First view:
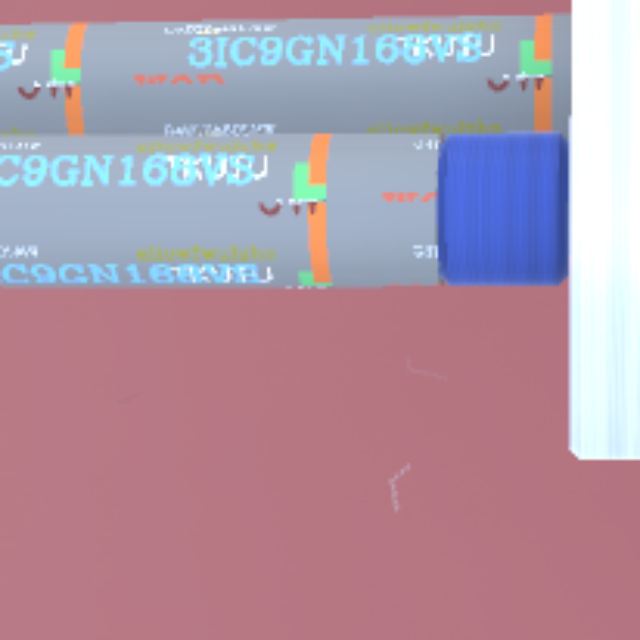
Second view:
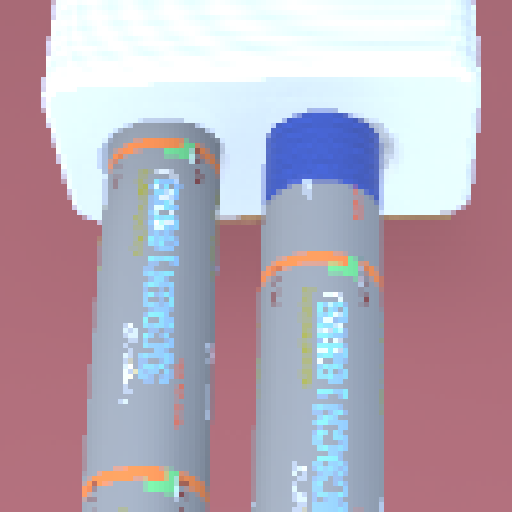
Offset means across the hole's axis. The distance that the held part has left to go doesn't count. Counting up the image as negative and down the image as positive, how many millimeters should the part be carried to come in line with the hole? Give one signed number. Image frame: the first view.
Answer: +3 mm
